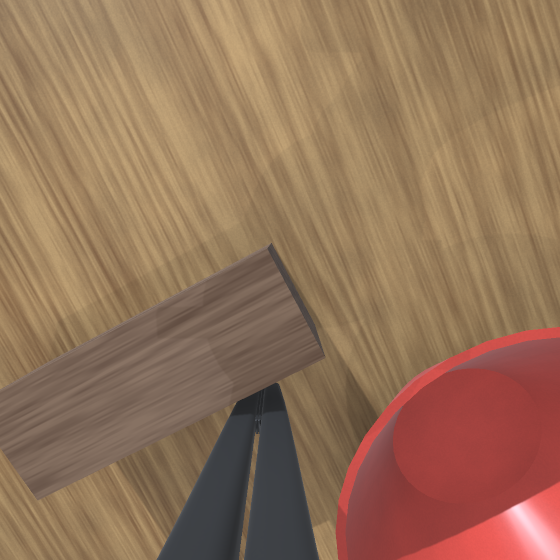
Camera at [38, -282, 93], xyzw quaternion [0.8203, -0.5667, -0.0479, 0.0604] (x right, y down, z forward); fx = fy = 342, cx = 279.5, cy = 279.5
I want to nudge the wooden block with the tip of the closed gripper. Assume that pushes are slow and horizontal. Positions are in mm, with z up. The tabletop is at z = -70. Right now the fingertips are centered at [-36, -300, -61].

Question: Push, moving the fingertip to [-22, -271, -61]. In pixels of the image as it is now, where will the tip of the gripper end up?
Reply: [215, 339]

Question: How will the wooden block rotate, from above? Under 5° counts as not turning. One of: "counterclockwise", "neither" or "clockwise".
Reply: counterclockwise

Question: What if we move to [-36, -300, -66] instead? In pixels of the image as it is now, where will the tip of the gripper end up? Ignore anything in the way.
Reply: [263, 382]

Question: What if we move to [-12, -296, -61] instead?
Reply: [271, 339]
